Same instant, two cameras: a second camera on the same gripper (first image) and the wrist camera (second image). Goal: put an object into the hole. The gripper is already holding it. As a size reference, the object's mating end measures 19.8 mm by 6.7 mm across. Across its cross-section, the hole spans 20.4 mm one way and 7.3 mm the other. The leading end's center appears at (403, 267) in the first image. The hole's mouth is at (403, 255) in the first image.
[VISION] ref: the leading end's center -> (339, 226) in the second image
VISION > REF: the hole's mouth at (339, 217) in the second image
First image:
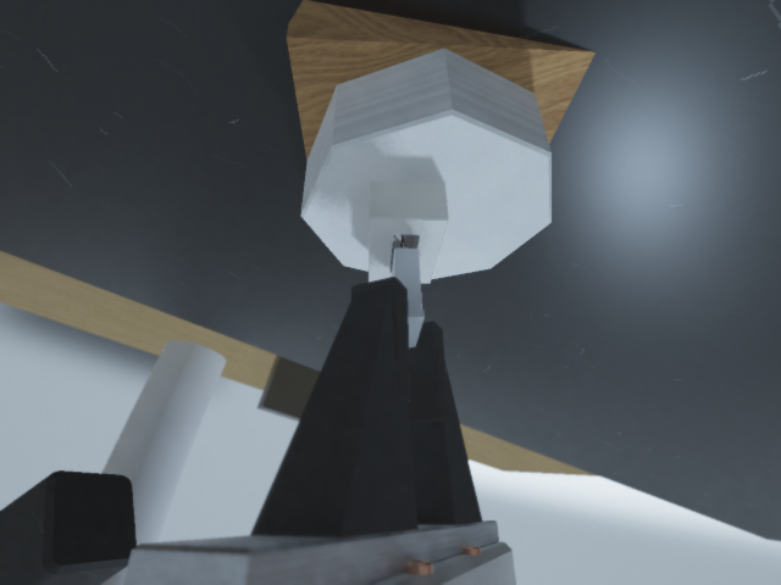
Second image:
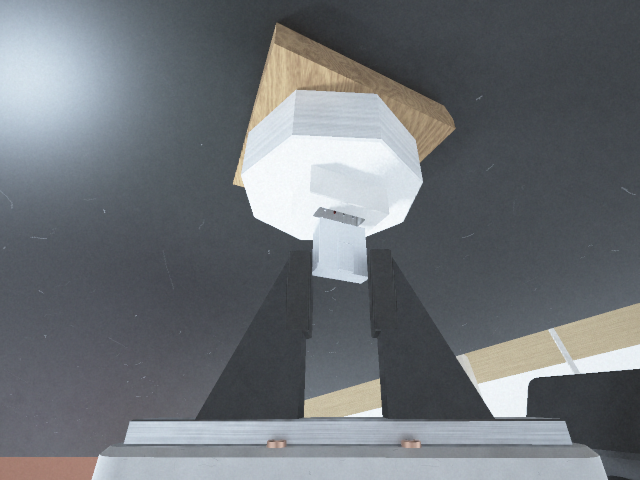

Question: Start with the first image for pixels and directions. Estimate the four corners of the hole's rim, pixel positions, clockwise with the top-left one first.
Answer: (393, 234), (420, 234), (412, 273), (389, 272)
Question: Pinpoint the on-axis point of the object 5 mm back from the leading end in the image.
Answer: (404, 282)
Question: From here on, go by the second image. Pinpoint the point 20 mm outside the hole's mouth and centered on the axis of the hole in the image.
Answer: (339, 263)
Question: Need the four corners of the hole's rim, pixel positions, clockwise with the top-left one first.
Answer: (319, 206), (366, 219), (357, 227), (312, 216)
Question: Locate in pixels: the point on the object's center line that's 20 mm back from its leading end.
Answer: (340, 273)
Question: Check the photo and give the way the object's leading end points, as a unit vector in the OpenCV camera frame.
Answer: [0.00, -0.89, 0.46]
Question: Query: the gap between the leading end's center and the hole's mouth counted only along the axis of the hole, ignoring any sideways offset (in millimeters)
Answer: 4 mm
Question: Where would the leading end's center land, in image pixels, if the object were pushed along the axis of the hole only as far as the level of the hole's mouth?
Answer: (339, 217)
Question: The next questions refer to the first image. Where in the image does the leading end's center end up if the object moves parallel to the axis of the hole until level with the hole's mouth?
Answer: (403, 255)
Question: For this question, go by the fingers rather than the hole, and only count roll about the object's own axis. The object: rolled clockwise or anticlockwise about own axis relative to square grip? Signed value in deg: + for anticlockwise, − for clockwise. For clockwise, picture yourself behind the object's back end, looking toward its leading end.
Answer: -28
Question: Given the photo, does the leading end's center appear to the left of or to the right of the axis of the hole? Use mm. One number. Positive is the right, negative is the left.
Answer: 0
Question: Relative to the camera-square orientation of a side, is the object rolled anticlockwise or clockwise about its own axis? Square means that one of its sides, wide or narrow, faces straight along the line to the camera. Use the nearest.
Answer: clockwise
